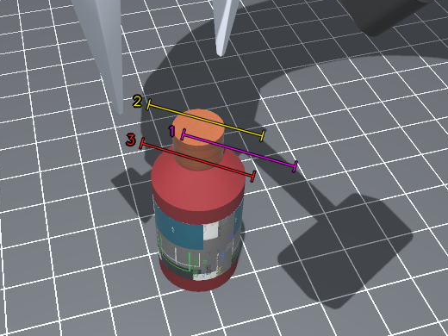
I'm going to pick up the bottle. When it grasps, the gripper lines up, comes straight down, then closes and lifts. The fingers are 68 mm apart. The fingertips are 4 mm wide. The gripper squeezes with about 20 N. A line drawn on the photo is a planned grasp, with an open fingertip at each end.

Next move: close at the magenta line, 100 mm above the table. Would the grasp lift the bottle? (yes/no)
no
